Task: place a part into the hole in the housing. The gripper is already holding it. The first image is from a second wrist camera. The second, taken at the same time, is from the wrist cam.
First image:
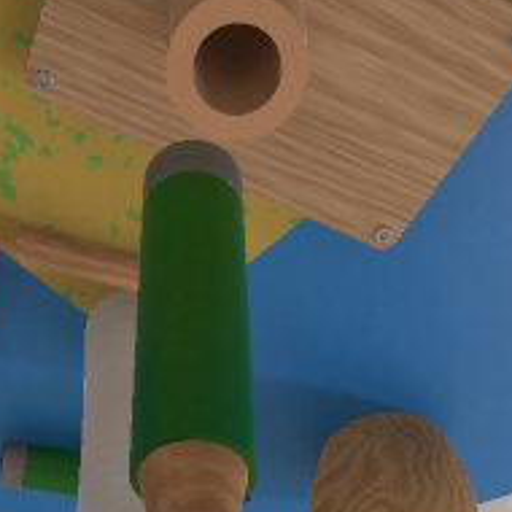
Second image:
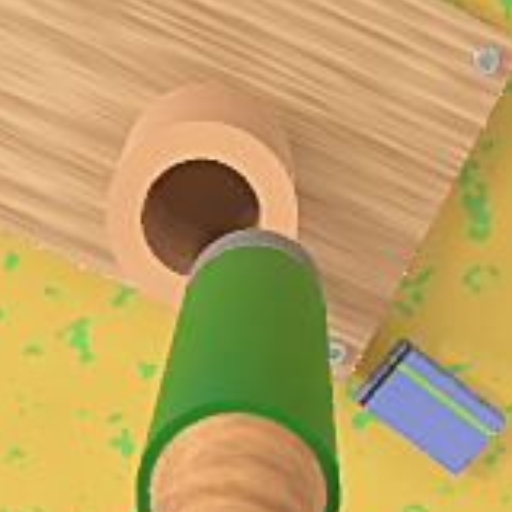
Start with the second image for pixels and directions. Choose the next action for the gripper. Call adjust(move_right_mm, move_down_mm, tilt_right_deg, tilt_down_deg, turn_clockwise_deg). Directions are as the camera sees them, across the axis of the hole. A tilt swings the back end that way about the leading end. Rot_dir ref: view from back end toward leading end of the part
adjust(-8.7, 0.2, 1, 2, 0)
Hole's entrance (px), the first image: (237, 71)
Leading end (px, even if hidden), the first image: (192, 183)
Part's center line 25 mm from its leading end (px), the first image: (192, 269)
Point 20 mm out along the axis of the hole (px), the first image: (237, 118)
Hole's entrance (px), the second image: (201, 219)
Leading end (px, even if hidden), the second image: (255, 296)
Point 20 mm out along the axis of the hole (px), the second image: (197, 252)
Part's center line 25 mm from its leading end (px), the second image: (250, 349)
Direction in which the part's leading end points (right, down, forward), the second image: [0.04, -0.41, 0.91]
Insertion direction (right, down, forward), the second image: [0.02, -0.44, 0.90]
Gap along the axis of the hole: 43 mm
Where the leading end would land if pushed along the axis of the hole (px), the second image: (254, 218)
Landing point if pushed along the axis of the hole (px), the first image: (197, 72)

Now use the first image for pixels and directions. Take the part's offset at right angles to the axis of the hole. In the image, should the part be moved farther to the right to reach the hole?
Yes

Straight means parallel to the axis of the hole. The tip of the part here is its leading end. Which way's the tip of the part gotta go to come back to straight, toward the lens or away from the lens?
Away

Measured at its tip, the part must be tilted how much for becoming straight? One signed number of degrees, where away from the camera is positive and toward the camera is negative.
+2°
